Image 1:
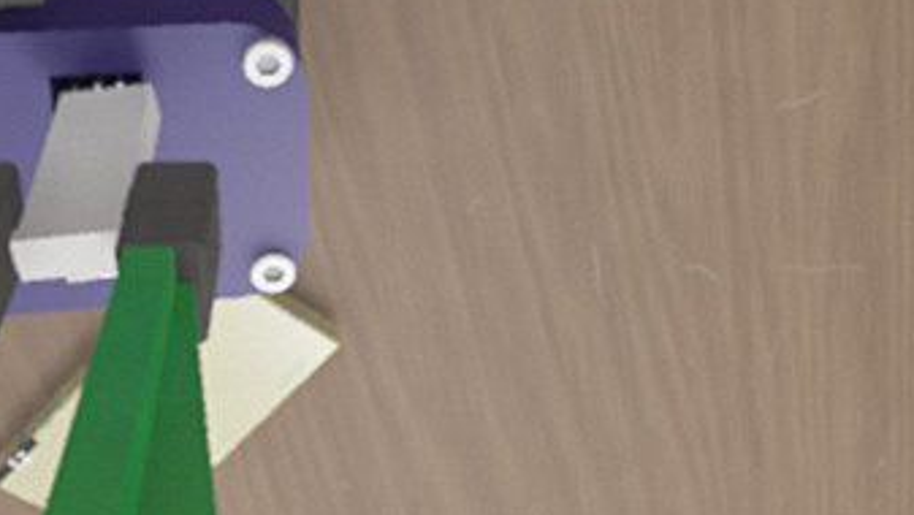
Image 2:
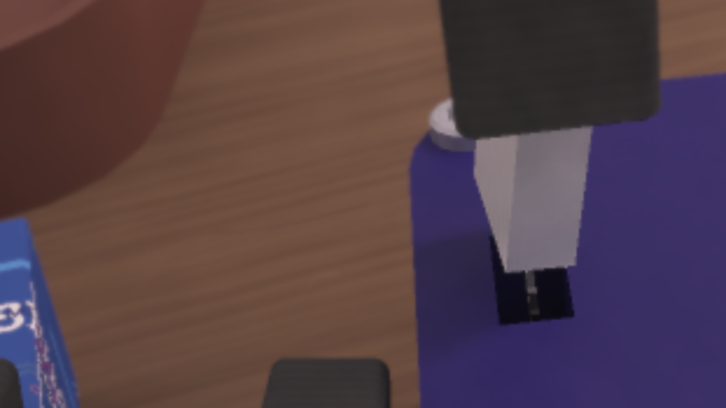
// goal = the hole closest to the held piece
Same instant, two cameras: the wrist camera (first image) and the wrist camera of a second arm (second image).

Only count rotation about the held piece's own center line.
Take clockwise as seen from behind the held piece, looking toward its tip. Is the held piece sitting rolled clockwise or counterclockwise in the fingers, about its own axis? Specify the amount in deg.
8° counterclockwise
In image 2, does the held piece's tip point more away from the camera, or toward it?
Away
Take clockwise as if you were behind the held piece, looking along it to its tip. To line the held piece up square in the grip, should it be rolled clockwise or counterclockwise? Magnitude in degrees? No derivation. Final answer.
8° clockwise
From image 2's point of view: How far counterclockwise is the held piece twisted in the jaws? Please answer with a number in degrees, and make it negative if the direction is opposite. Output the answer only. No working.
8
